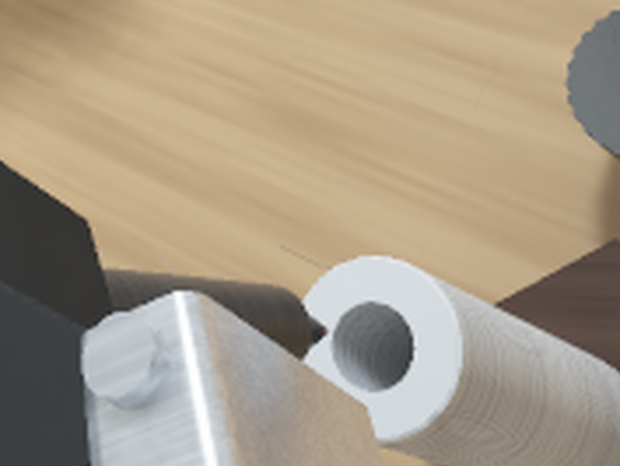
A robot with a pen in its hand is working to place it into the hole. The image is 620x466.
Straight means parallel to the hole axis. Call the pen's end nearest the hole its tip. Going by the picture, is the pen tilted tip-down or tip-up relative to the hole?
tip-up

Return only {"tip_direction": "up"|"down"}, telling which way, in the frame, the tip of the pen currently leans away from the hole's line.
{"tip_direction": "up"}

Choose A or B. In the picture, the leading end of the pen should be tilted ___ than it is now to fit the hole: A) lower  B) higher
A

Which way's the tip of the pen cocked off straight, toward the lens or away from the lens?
Away
